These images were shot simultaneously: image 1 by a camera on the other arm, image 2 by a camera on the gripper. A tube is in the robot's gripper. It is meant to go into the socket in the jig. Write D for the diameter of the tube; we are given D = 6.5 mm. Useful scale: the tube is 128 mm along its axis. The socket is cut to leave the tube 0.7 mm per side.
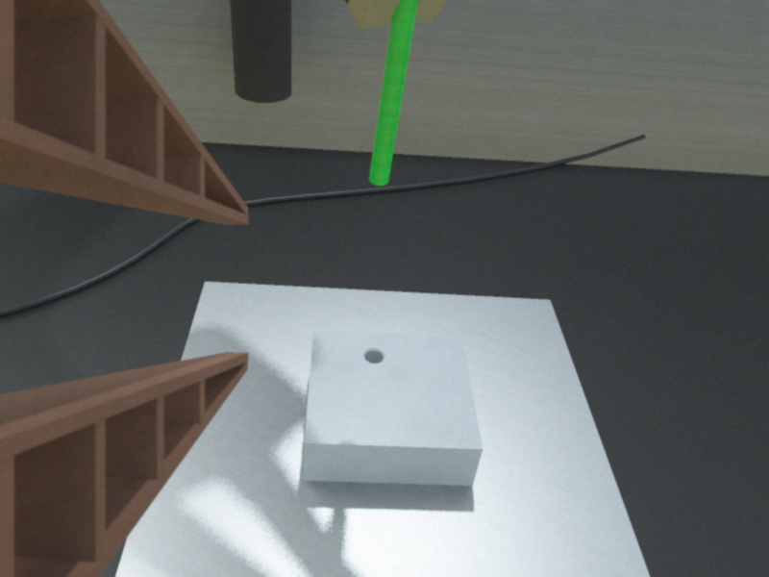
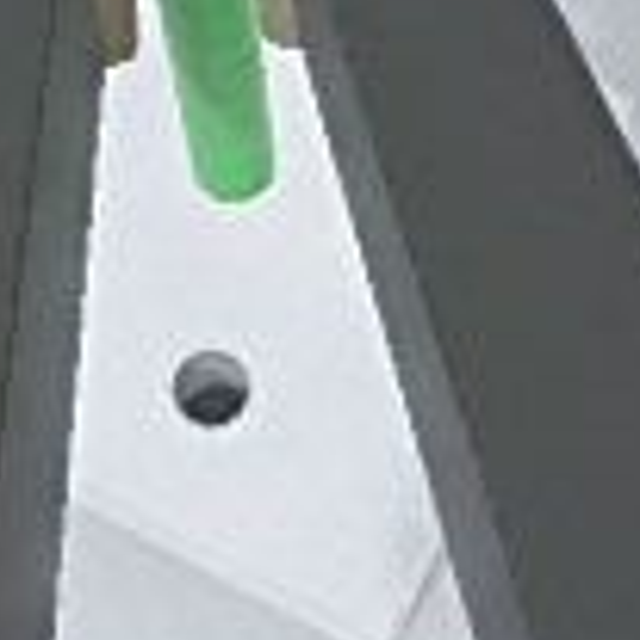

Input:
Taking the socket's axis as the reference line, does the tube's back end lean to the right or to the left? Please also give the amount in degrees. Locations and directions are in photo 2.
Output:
0°
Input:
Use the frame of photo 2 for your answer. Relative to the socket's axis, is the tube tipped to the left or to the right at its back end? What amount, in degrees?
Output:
0°
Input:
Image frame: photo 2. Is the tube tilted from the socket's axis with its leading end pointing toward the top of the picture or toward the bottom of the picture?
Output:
Down
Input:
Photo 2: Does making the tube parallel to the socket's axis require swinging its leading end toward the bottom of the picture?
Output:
No
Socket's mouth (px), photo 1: (374, 355)
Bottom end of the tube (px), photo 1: (378, 180)
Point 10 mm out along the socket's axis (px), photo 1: (376, 337)
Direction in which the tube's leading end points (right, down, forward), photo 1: [-0.14, 0.75, 0.65]
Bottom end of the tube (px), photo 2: (233, 162)
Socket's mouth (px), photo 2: (210, 386)
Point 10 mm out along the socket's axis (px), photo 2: (205, 366)
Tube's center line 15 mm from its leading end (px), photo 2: (221, 88)
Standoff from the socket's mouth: 82.4 mm
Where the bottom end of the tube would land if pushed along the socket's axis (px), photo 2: (270, 382)
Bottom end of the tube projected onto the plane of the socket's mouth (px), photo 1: (361, 360)
